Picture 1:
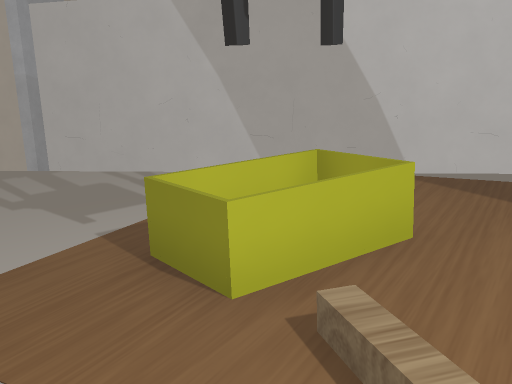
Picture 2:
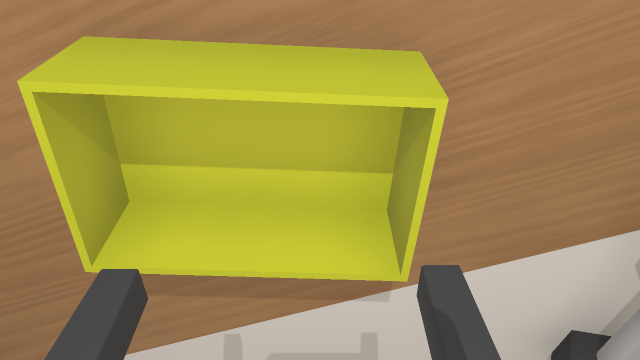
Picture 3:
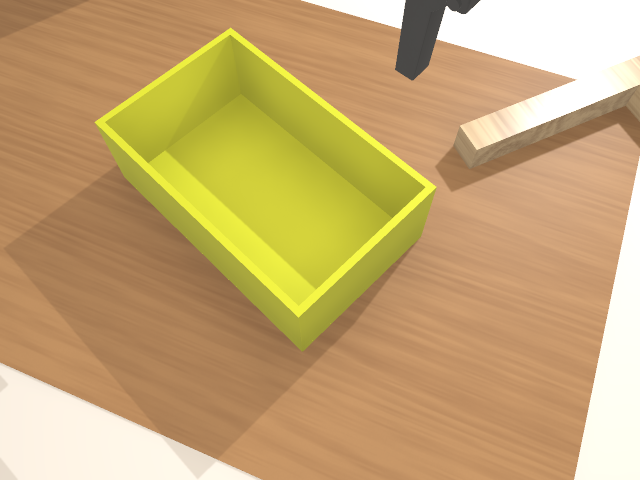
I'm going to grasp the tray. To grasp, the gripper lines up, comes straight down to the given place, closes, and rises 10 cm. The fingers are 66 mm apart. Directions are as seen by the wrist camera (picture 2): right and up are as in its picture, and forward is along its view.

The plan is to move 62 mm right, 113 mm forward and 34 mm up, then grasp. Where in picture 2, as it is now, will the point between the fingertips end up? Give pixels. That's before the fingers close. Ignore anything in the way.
(425, 161)

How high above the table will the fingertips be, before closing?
24 mm

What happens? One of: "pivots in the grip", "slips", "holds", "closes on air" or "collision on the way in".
holds

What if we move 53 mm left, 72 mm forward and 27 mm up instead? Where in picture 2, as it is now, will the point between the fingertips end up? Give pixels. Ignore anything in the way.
(165, 173)

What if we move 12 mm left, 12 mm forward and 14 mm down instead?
(238, 325)

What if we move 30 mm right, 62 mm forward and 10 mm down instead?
(375, 271)
